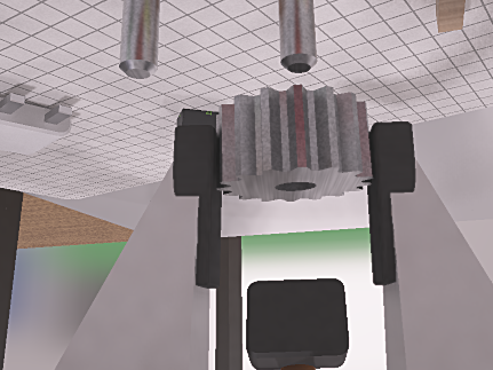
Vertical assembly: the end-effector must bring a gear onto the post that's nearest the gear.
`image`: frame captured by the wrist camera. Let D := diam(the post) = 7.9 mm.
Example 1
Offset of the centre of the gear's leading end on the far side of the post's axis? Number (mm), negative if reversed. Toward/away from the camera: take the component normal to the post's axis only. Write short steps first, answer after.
Leading end at x=291, y=114, post at x=299, y=68
Gap along the axis ≈ 10.6 mm
Pushed straight on, it lands at x=289, y=67
Its miss has a component of 0.8 px nearer to the camera
Scale that way ≈ 2.09 px/mm
Offset = 0.8 / 2.09 = 0.4 mm
Answer: -0.4

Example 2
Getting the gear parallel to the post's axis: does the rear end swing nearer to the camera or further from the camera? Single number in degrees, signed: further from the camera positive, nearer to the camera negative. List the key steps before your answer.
Leading end at x=291, y=114
10 mm back along its center line: x=294, y=161
If it were straight, that would be at x=293, y=160
The difference has a component of 0.3 px further from the camera
At about 1.4 px/mm, that's 0.3 / 1.4 = 0.2 mm
Its rear end leans asin(0.2 / 10) = 1° that way, so its leading end points nearer to the camera
Answer: -1

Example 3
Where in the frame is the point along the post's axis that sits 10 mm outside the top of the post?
x=301, y=111

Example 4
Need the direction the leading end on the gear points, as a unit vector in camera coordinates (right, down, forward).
[-0.05, -0.96, 0.29]

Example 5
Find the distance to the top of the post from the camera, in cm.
11.5 cm
